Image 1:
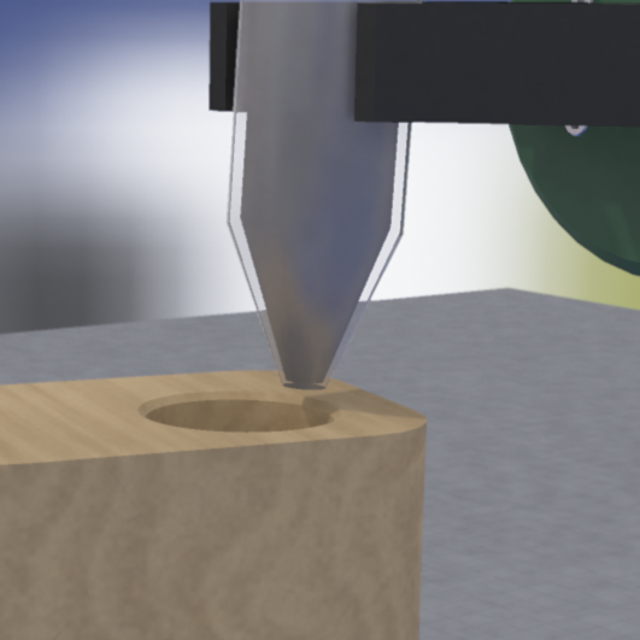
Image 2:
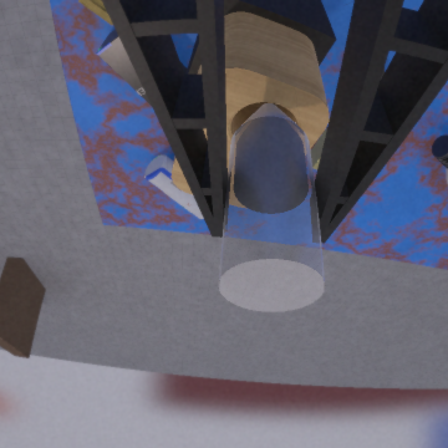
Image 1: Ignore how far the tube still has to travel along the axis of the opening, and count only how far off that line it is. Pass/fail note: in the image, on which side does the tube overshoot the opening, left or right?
Right

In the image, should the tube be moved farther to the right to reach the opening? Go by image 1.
No

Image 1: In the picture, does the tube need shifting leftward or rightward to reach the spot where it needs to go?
It needs shifting leftward.

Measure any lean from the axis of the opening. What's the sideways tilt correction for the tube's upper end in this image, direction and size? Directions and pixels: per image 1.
Left, 3°

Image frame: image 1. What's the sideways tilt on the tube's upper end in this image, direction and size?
Right, 3°

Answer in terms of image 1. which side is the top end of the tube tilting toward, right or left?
right

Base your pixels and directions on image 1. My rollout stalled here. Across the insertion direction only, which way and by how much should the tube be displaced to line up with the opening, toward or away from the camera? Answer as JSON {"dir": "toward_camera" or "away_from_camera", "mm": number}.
{"dir": "toward_camera", "mm": 7.6}

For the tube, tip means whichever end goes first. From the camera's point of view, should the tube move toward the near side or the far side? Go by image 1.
Toward the near side.

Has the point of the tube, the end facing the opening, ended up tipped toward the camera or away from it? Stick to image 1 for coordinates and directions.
Toward the camera
